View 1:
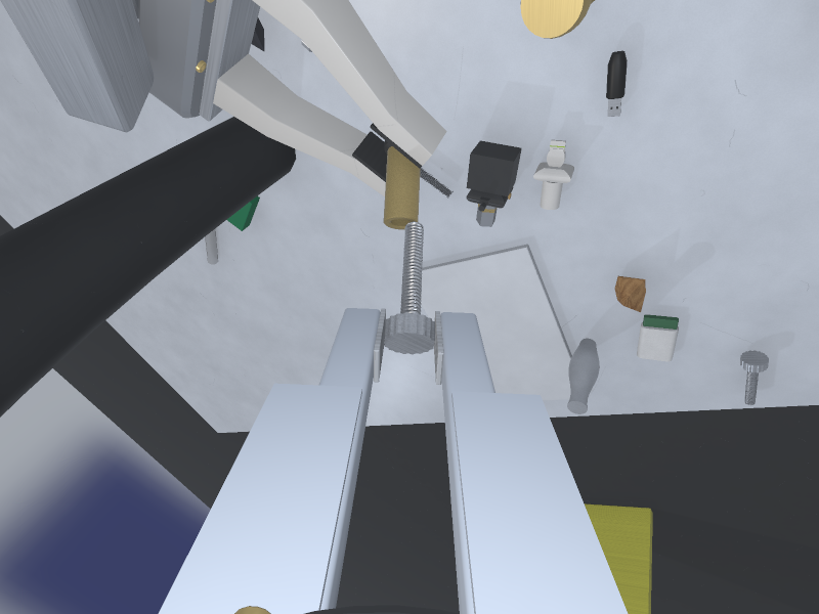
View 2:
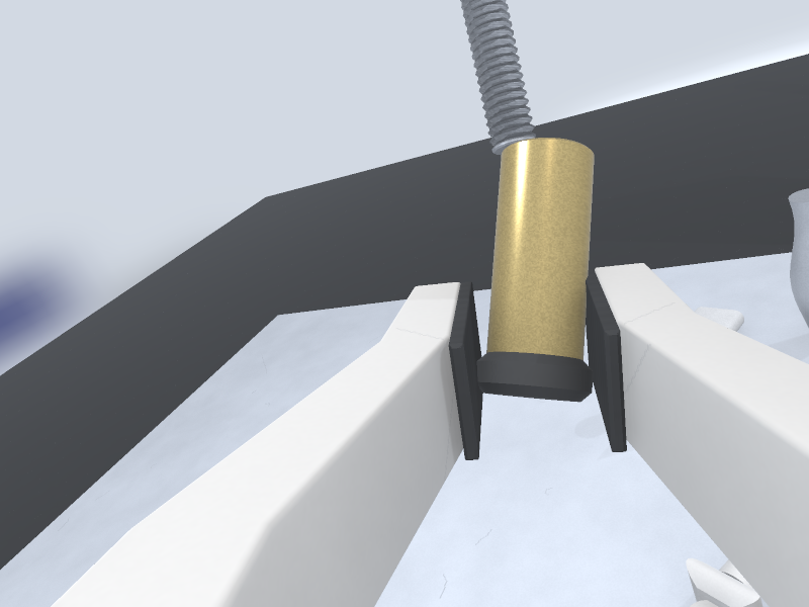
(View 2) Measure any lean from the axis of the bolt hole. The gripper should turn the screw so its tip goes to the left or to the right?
So the tip goes to the left.
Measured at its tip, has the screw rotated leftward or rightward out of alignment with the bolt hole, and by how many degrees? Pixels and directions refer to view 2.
Rightward, 15.6°
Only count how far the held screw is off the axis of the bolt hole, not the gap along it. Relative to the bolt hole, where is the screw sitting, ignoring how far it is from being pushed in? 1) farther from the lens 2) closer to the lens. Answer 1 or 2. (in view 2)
1
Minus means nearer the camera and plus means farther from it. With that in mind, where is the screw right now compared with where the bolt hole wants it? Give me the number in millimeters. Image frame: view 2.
+4 mm
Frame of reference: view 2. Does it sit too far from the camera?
Yes.
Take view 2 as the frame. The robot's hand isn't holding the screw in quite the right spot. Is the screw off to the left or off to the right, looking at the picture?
It's off to the left.
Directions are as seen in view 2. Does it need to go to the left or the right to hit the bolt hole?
right
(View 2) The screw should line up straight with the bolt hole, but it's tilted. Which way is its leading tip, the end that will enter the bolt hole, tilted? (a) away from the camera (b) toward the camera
a
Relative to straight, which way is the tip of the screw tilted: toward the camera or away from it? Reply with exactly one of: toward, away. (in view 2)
away
